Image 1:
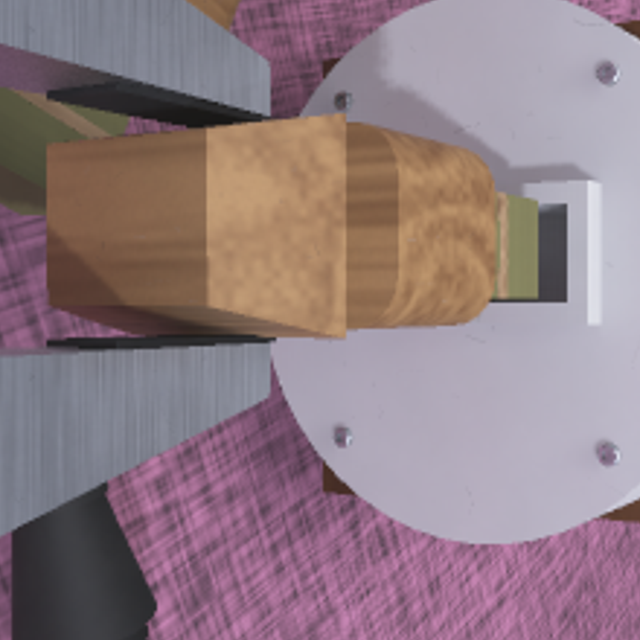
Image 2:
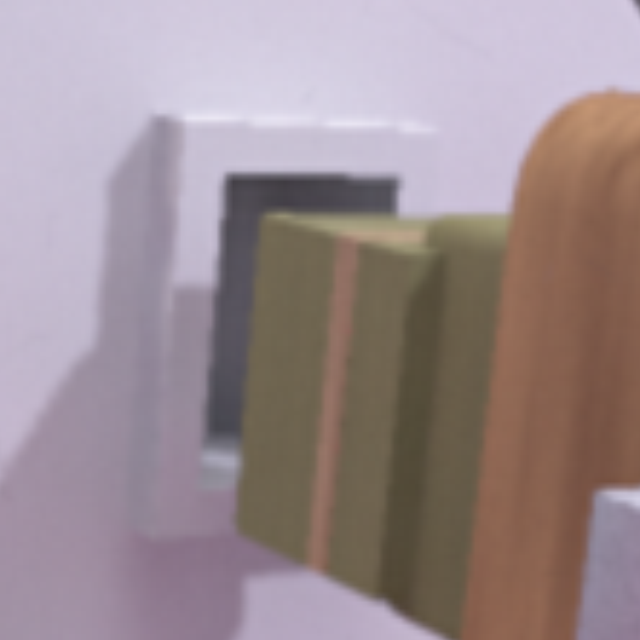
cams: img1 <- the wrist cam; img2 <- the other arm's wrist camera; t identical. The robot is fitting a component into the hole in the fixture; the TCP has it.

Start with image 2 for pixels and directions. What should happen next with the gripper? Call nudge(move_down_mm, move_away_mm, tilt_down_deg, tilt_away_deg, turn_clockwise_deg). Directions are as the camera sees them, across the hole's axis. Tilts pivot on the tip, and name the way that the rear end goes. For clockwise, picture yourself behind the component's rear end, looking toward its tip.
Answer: nudge(-2.3, -0.3, 0, 0, 0)
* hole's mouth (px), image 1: [504, 254]
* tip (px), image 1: [478, 251]
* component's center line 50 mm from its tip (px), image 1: [278, 234]
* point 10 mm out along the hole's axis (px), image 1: [474, 251]
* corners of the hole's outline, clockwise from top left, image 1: [444, 208], [567, 203], [567, 301], [444, 302]
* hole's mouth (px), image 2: [300, 331]
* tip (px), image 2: [329, 370]
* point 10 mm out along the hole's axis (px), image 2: [368, 354]
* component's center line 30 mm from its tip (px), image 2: [561, 454]
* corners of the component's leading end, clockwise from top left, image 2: [260, 220], [424, 221], [394, 508], [234, 521]
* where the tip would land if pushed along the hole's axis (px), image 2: [295, 358]
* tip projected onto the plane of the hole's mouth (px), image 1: [493, 252]
